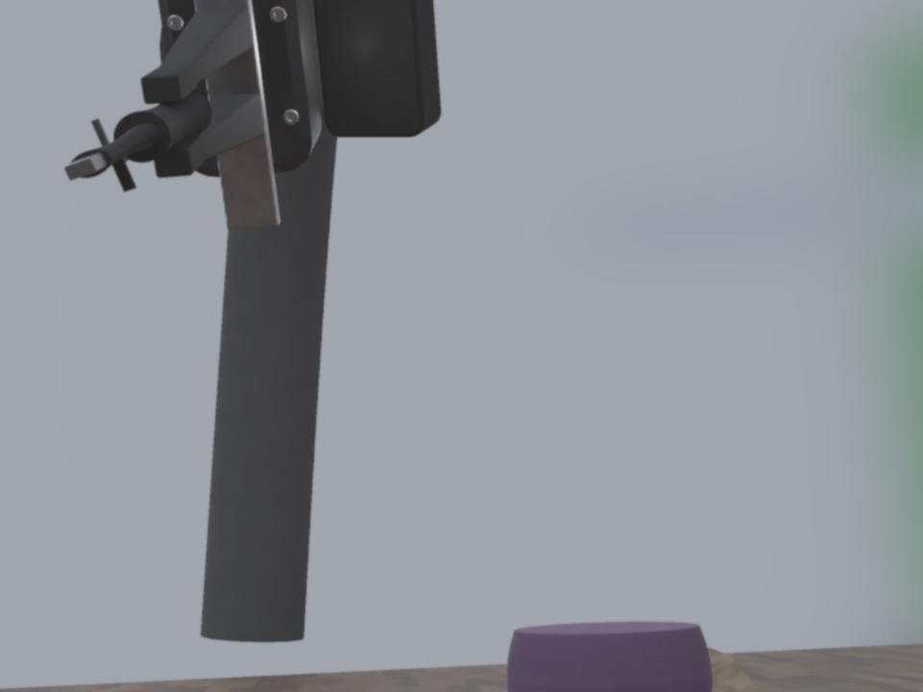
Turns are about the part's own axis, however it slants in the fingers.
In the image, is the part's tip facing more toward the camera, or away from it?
Toward

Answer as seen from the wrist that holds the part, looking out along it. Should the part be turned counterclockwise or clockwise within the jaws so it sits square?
Counterclockwise
